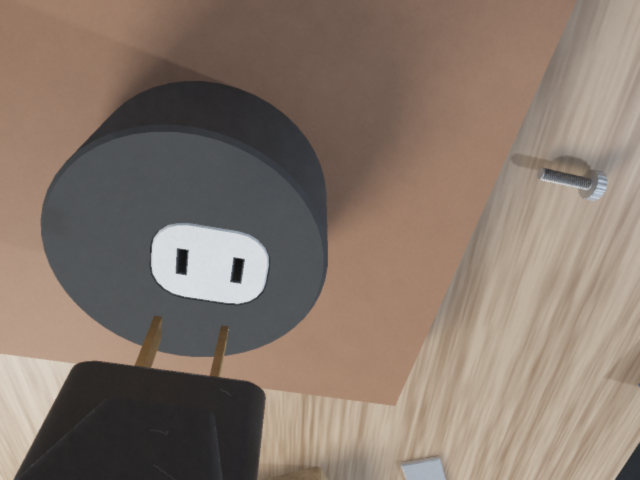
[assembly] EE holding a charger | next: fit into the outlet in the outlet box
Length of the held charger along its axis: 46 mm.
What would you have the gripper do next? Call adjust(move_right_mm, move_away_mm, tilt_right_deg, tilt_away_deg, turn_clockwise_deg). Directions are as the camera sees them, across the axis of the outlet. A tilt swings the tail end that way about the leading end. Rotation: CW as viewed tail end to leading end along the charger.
adjust(-0.1, 0.0, 0, 0, 0)

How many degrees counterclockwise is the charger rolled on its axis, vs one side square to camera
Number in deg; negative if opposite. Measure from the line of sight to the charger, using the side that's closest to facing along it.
8
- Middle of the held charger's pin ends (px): (191, 331)
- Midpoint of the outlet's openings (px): (209, 266)
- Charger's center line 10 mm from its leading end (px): (179, 370)

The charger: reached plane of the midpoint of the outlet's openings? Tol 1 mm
No
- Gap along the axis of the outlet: 21 mm
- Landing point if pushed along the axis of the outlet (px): (210, 266)
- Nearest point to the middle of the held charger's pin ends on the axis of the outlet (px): (190, 331)
